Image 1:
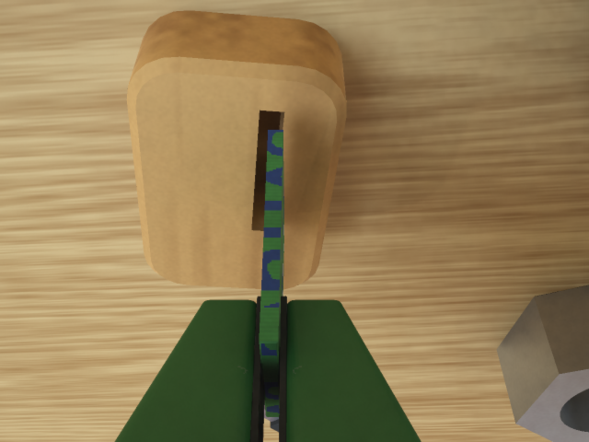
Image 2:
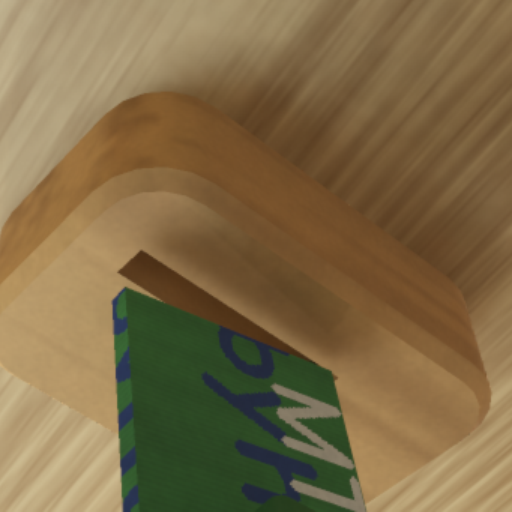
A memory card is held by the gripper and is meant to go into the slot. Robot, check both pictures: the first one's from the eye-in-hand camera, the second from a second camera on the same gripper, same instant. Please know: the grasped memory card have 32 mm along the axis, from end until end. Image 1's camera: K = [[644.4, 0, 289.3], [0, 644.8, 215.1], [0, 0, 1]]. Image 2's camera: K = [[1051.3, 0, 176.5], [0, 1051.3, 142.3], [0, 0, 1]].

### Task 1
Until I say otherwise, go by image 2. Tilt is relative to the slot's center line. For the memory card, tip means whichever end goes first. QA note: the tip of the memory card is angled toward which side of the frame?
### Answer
Left
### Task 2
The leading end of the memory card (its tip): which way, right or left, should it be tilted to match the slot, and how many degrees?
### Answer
Right, 6°
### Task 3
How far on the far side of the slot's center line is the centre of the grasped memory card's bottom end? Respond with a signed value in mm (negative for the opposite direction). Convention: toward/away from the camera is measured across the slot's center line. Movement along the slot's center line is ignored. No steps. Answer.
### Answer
-3
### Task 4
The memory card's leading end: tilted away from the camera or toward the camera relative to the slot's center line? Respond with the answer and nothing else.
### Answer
toward
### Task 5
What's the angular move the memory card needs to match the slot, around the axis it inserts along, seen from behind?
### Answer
5 degrees clockwise
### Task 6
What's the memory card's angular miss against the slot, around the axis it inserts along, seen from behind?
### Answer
5 degrees counterclockwise
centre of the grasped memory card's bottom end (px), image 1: (277, 183)
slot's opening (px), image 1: (266, 176)
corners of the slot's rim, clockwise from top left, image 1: (259, 110), (284, 112), (272, 231), (251, 230)
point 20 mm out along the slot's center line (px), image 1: (262, 273)
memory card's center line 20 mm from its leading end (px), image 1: (273, 299)
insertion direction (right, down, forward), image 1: [0.00, -0.71, 0.70]
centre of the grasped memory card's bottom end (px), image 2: (226, 335)
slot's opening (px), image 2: (231, 326)
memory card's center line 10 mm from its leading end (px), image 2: (240, 425)
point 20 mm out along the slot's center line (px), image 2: (235, 498)
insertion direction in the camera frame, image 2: [0.03, -0.56, 0.83]
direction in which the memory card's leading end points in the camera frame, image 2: [-0.09, -0.63, 0.77]
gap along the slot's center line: 4 mm
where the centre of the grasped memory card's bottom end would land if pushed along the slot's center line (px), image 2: (226, 307)
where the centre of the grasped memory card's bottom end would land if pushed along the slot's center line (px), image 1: (277, 166)
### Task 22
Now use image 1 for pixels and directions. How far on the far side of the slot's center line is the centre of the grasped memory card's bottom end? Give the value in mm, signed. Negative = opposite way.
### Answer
-2
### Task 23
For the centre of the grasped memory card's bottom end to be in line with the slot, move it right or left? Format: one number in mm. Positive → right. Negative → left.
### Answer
-2
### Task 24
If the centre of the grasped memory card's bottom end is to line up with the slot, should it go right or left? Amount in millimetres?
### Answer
2 mm left
